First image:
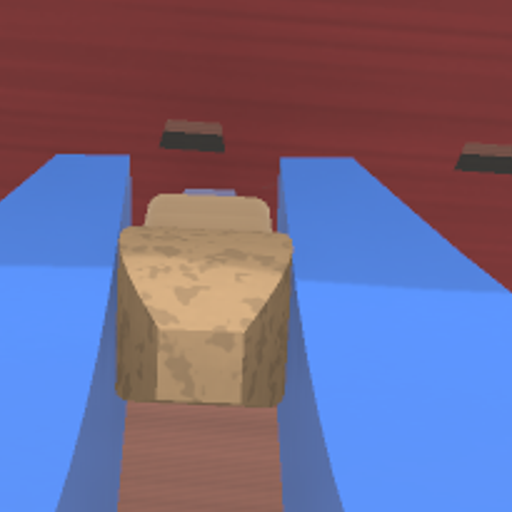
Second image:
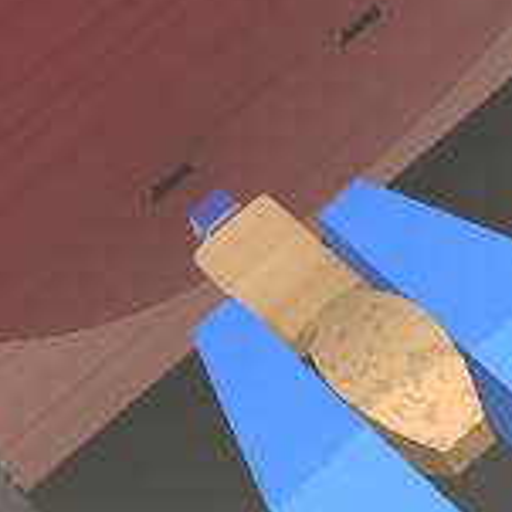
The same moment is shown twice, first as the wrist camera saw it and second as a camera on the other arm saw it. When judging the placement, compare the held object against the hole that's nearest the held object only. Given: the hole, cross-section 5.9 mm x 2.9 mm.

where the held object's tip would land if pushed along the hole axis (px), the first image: (209, 187)
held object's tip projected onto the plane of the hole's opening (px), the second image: (192, 192)
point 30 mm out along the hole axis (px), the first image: (183, 348)
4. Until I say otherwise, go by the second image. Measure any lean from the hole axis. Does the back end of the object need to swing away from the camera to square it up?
Yes
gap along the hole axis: 2 mm
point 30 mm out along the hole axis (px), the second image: (369, 383)
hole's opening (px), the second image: (171, 181)
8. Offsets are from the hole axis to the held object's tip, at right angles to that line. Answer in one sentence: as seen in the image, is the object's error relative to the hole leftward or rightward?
Its error is rightward.
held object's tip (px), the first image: (209, 202)
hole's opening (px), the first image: (193, 136)
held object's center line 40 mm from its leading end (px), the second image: (445, 423)
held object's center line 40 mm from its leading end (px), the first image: (201, 346)
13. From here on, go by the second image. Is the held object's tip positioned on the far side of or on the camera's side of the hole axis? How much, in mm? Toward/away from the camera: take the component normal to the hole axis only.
far side, 5 mm
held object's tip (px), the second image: (207, 207)
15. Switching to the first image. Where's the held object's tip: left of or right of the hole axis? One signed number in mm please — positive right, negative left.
2
